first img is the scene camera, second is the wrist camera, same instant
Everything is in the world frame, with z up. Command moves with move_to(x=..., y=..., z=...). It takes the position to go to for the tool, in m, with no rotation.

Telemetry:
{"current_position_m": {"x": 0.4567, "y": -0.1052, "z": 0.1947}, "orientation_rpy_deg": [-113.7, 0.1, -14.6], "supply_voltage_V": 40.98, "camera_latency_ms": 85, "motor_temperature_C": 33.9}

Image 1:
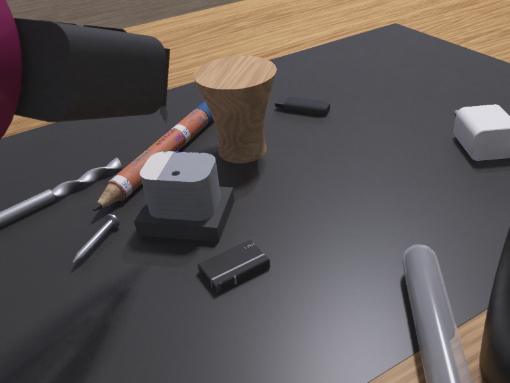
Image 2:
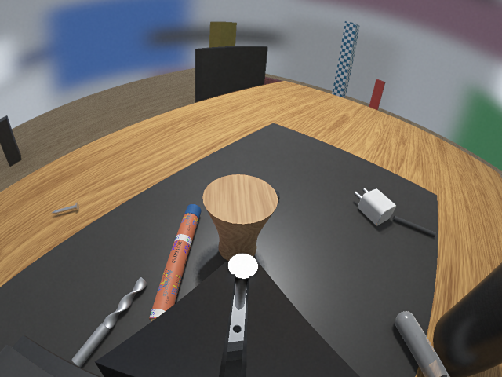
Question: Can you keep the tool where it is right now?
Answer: move_to(x=0.4567, y=-0.1052, z=0.1947)
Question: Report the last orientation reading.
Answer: [-113.7, 0.1, -14.6]
